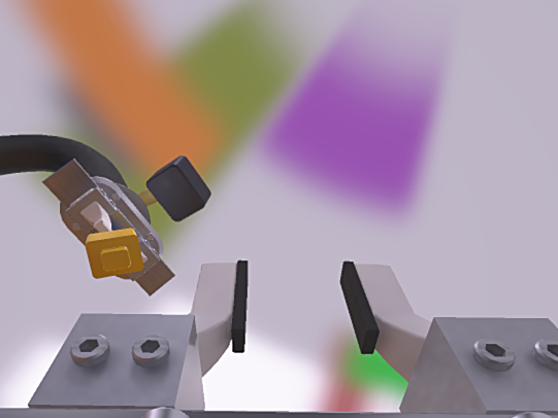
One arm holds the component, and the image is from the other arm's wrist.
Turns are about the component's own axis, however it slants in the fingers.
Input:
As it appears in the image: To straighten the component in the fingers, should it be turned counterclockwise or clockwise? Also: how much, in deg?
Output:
30 degrees counterclockwise
